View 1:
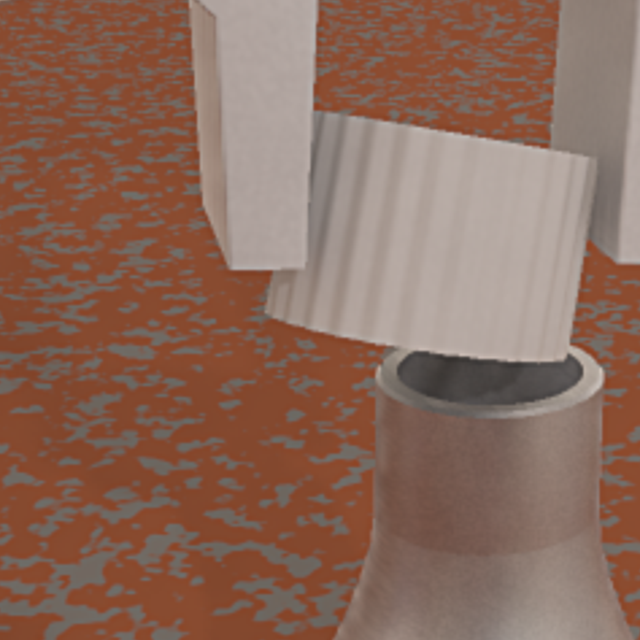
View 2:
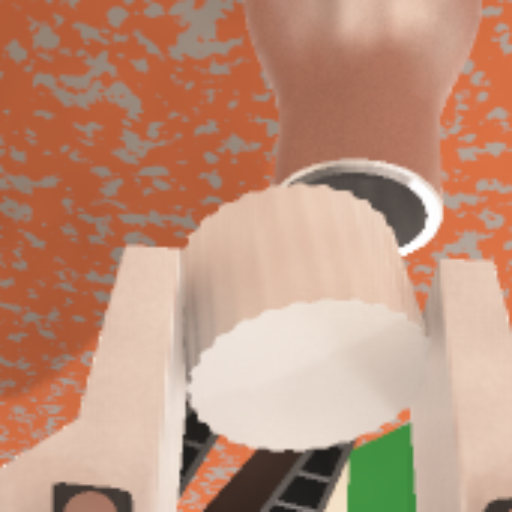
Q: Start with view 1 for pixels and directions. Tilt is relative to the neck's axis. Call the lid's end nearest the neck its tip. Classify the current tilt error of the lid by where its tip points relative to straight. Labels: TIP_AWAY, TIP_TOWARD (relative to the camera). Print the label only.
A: TIP_TOWARD
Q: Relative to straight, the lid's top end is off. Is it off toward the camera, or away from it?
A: away
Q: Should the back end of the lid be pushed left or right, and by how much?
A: Left, 9°
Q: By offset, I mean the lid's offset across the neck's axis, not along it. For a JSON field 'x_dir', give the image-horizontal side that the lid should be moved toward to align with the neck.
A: right
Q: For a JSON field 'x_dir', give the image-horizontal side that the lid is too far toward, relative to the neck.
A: left
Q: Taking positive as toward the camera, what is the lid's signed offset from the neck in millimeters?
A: +5.7 mm
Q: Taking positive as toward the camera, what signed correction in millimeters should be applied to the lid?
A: -5.7 mm
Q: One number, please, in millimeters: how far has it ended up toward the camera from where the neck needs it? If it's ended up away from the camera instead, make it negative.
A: +5.7 mm
